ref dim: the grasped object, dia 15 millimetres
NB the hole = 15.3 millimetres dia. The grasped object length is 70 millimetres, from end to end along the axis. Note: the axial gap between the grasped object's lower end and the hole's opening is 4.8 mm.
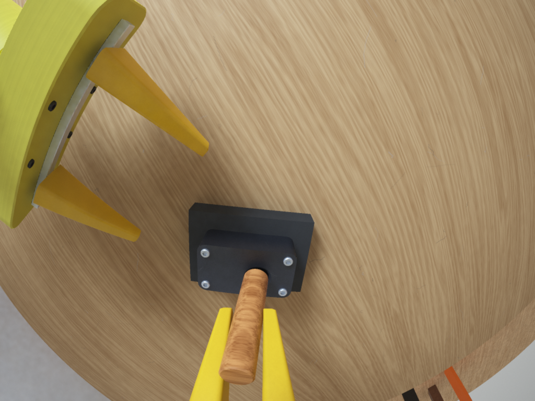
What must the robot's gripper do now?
Tilt the grasped object's tail end 4 degrees right and 2 degrees toward the camera, pivoting on its tip. Shift the grasped object 0.8 mm right and 3.7 mm away from the camera. Then slide it straight in.
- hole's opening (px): (257, 278)
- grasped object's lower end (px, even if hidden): (256, 278)
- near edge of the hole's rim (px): (257, 268)
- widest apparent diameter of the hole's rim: 24 px
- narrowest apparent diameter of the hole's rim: 19 px
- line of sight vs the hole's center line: 36 degrees
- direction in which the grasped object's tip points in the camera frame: [0.08, -0.33, 0.94]
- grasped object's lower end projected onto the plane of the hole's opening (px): (256, 273)
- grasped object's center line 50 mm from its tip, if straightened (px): (252, 339)
